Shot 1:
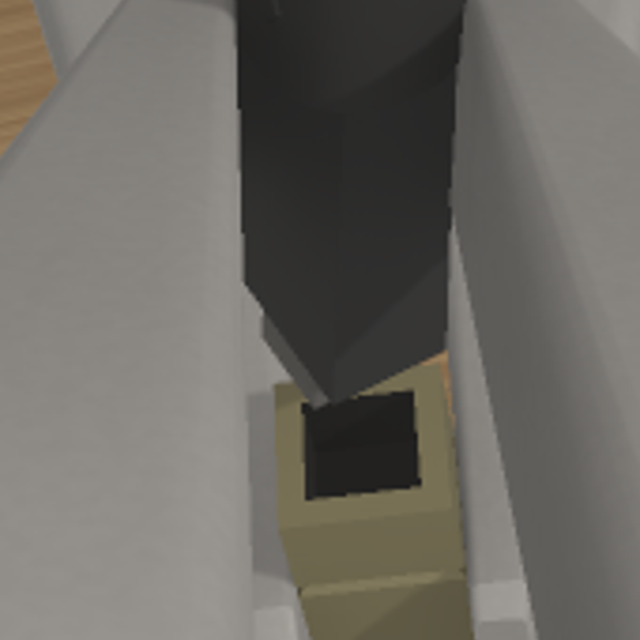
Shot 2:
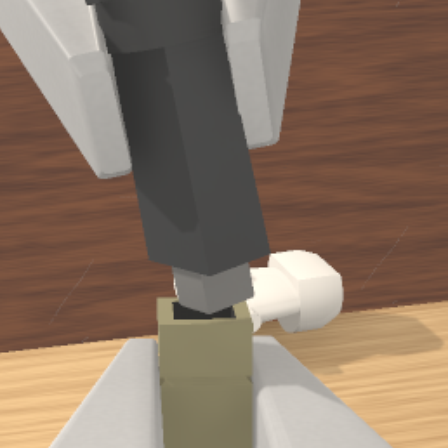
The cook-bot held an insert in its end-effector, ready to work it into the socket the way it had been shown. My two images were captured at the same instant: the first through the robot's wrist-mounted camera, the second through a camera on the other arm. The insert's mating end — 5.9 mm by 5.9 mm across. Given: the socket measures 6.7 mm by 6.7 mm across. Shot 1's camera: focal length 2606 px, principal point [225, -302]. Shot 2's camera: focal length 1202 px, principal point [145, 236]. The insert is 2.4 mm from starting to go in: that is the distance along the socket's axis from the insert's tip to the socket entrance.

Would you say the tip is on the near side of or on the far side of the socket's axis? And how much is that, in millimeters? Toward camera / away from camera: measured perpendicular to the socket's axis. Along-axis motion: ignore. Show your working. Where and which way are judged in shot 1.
Shot 1: tip at [330, 355], socket at [360, 444]
Shot 2: tip at [217, 301], socket at [203, 309]
Let g be the gap along the axis, d the offset away from shot 1's camera, and s the offset to the right in shot 1
s ≈ -0.4 mm
In shot 1 it looks 5.3 mm out along the axis: 0.59 g + 0.81 d = 5.3
In shot 2 it looks 0.9 mm out along the axis: 0.95 g - 0.29 d - 0.07 s = 0.9
Solving: g = 2.4 mm, d = 4.8 mm
So: 4.8 mm to the far side

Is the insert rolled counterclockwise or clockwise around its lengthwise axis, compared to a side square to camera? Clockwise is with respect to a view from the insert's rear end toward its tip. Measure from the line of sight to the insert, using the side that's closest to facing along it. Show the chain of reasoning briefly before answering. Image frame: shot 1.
Across its tip, its midline runs from [287, 376] to [372, 335]
Square to the camera, that would run from [280, 353] to [380, 358]
So it's rolled about 33° counterclockwise
So: Counterclockwise

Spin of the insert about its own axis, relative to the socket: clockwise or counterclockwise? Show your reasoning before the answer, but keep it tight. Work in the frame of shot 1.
Across its tip, its midline runs from [287, 376] to [372, 335]
Matched to the socket, that would run from [280, 356] to [380, 355]
So it's rolled about 29° counterclockwise
So: Counterclockwise

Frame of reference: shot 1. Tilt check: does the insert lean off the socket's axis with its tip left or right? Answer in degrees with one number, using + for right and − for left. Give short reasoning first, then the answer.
Tip at [330, 355]
20 mm back along its center line: [339, 126]
If it were straight, that would be at [272, 131]
The difference has a component of 66.5 px right
At about 18.3 px/mm, that's 66.5 / 18.3 = 3.6 mm
Its rear end leans asin(3.6 / 20) = 10° that way, so its tip points left
So: -10

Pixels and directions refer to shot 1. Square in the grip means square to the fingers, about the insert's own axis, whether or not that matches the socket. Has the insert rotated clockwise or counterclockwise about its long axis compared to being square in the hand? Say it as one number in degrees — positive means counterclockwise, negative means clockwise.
29
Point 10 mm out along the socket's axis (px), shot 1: [333, 338]
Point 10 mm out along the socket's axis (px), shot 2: [202, 222]
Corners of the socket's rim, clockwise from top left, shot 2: [172, 301], [231, 300], [236, 318], [174, 319]
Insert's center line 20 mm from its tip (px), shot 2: [180, 119]
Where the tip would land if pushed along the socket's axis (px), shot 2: [217, 322]
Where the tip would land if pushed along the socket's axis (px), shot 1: [336, 380]
